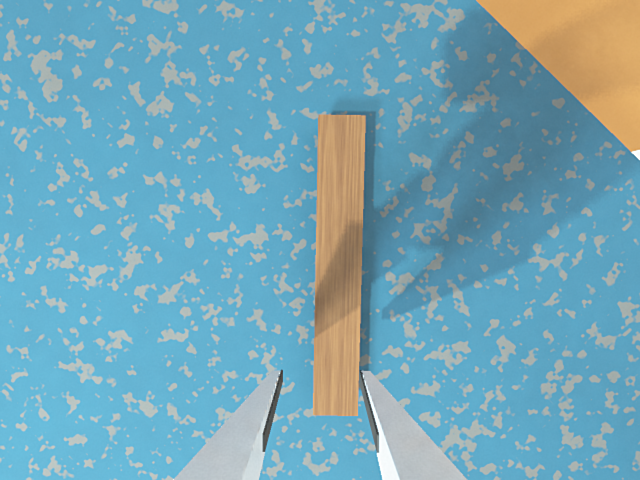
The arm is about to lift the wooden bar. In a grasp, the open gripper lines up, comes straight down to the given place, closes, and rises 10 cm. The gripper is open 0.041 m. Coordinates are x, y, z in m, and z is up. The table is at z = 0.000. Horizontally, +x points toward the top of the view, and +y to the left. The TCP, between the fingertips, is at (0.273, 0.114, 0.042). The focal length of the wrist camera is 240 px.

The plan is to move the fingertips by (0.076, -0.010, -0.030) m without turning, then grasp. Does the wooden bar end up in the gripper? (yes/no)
yes

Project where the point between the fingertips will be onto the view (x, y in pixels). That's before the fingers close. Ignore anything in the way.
(336, 233)

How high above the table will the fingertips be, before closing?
0.012 m

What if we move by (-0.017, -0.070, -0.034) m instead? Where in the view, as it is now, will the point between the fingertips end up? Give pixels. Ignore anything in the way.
(423, 370)

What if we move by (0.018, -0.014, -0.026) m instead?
(342, 324)

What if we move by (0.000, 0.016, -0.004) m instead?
(292, 371)

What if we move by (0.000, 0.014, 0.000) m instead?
(295, 376)
